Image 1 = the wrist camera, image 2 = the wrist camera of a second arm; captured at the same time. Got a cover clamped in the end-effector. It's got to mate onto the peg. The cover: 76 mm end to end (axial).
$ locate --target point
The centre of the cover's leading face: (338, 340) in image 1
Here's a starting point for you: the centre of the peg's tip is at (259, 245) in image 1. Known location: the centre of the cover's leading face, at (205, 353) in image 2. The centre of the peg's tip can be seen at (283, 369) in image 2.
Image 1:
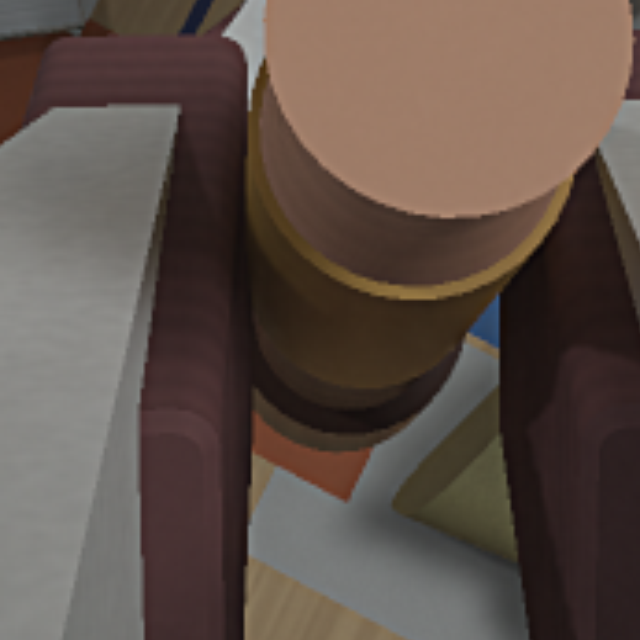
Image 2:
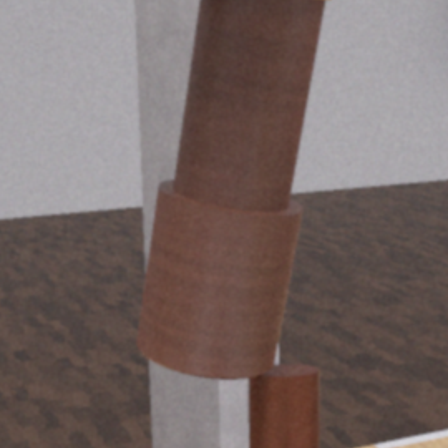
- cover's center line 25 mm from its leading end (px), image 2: (251, 69)
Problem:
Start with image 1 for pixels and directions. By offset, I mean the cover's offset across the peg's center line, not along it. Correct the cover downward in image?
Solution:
No
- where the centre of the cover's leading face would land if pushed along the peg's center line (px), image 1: (337, 335)
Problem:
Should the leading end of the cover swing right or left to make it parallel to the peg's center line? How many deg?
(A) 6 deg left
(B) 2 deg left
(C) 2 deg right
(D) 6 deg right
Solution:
C
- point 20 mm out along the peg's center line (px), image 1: (248, 292)
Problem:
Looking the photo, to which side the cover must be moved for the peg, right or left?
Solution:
Left
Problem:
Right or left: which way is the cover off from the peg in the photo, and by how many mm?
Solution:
Right, 5 mm
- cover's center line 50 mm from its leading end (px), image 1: (390, 193)
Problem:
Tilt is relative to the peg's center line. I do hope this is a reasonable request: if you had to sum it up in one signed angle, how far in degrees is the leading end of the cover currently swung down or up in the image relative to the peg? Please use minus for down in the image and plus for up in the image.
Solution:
-15°
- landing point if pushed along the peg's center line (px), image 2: (206, 371)
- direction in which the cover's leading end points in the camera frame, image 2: [-0.17, 0.94, 0.31]
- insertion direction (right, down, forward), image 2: [0.02, 0.99, 0.13]
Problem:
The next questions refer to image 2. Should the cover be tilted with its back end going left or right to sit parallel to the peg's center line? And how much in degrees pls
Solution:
left, 10 deg
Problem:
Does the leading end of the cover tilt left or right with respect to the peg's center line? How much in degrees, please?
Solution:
left, 10 deg
